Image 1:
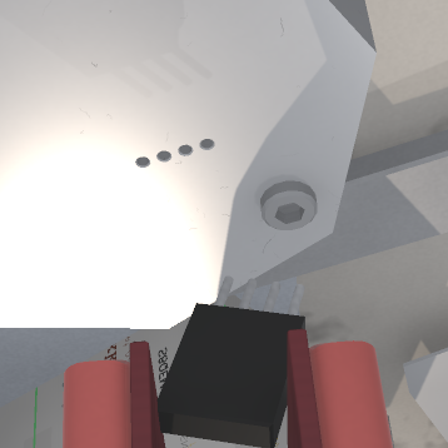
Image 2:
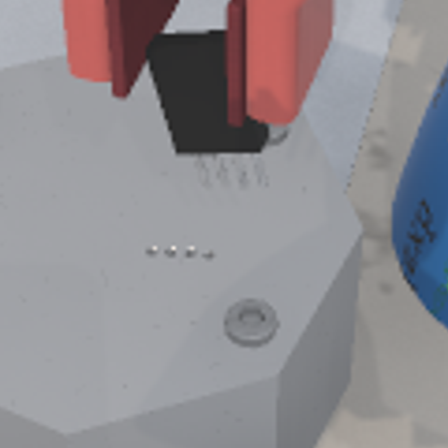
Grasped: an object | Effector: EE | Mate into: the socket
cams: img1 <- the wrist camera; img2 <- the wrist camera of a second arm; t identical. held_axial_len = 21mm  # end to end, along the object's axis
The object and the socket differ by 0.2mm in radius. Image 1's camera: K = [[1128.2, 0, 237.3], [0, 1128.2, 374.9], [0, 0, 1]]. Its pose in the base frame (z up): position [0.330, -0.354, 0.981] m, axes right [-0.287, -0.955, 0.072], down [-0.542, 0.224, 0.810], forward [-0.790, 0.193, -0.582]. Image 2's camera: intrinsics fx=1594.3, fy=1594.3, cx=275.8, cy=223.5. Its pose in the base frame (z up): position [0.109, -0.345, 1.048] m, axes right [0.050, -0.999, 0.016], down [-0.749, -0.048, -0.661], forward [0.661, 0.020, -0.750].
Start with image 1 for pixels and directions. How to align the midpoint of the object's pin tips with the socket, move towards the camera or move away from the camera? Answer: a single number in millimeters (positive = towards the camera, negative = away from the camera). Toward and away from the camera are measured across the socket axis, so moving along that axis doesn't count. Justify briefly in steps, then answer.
Image 1: tip at [264, 283], socket at [174, 153]
Image 2: tip at [235, 186], socket at [180, 252]
Let g be the gap along the axis, d the offset away from image 1's camera, and s the offset to the right in image 1
s ≈ 8.5 mm
In image 1 it looks 13.8 mm out along the axis: 0.68 g + 0.73 d - 0.04 s = 13.8
In image 2 it looks 7.8 mm out along the axis: 0.65 g - 0.71 d - 0.27 s = 7.8
Solving: g = 18.2 mm, d = 2.4 mm
=> 2.4
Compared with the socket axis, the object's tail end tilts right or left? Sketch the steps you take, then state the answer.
Tip at [264, 283]
20 mm back along its center line: [216, 422]
If it were straight, that would be at [282, 445]
The difference has a component of 64.3 px left
At about 10.72 px/mm, that's 64.3 / 10.72 = 6.0 mm
Its tail end leans asin(6.0 / 20) = 17° that way, so its tip points right
=> Left
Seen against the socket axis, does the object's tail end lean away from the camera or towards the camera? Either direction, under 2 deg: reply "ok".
Towards
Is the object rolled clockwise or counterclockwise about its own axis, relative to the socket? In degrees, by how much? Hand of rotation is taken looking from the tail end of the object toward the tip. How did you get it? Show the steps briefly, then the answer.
Across its tip, its midline runs from [225, 278] to [304, 288]
Matched to the socket, that would run from [226, 285] to [303, 281]
So it's rolled about 13° clockwise
=> 13 deg clockwise
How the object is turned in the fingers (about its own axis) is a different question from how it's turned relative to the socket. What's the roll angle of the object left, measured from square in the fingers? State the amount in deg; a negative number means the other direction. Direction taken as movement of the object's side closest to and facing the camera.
0
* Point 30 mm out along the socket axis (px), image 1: [187, 369]
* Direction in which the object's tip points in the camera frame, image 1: [0.24, -0.70, 0.68]
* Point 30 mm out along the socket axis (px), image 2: [173, 89]
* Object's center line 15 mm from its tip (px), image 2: [204, 82]
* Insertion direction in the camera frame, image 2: [-0.02, 0.66, 0.75]
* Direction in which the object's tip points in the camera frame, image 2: [0.23, 0.80, 0.55]
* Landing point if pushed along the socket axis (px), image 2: [235, 280]
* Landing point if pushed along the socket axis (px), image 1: [250, 162]
